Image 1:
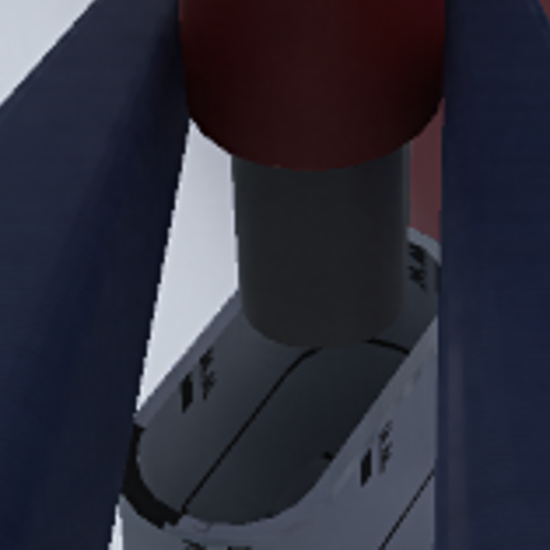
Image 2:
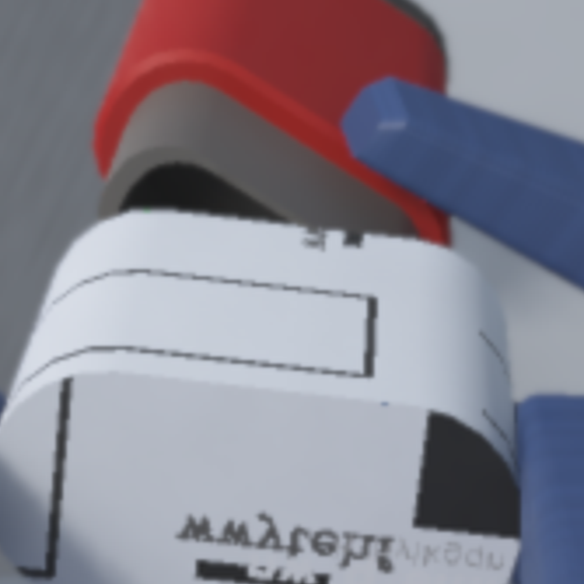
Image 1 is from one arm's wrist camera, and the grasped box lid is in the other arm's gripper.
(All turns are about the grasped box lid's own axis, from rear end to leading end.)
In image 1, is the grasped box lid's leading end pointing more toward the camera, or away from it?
toward

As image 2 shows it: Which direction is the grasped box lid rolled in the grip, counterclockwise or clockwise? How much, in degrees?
6° clockwise
